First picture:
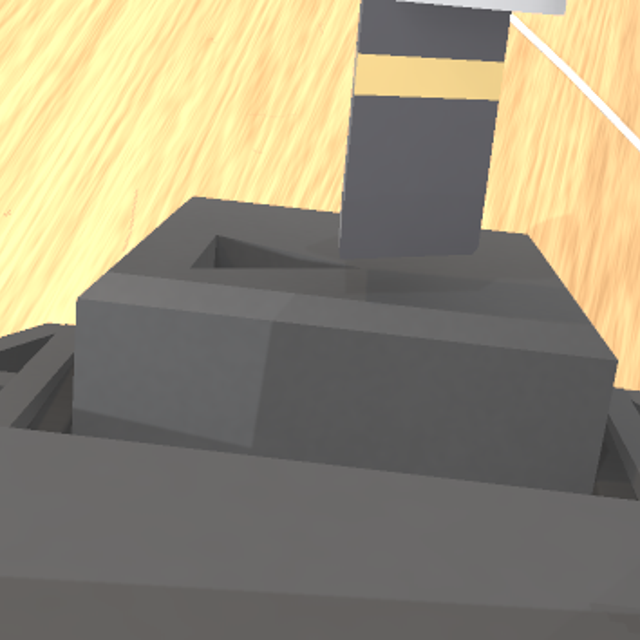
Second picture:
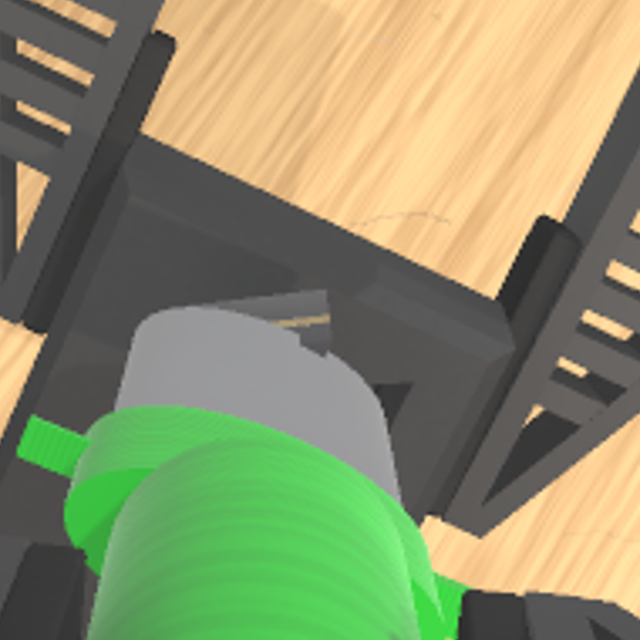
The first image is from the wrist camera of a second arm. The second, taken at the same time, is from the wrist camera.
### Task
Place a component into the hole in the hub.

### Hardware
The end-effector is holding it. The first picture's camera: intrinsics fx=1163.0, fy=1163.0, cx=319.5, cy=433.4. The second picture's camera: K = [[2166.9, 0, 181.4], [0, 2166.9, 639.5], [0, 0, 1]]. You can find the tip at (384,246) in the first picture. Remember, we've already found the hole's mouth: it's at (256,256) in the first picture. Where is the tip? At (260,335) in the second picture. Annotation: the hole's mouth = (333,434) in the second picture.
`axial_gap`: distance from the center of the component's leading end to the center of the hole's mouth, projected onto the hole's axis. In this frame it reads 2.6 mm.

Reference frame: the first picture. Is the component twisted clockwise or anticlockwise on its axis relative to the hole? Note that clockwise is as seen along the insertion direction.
Anticlockwise
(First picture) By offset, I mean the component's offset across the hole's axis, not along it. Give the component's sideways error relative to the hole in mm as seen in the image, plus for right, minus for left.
+8.2 mm
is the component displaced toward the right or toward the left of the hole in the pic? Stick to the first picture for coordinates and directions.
toward the right
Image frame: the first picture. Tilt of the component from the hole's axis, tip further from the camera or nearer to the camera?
Further
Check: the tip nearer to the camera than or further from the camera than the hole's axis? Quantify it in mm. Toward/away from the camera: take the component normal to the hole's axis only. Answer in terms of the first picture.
Nearer, 5.4 mm
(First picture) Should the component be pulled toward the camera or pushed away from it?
pushed
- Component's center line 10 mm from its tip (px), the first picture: (403,80)
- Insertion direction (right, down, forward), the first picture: [-0.10, 0.94, 0.33]
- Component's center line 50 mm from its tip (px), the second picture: (256,549)
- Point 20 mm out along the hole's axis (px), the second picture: (333,521)
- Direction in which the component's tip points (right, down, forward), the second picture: [0.04, -0.35, 0.94]
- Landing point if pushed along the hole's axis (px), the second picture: (261,327)
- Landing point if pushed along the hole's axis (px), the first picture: (379,286)
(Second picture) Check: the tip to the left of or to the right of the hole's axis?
Left
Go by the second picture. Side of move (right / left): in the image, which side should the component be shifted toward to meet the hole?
Right
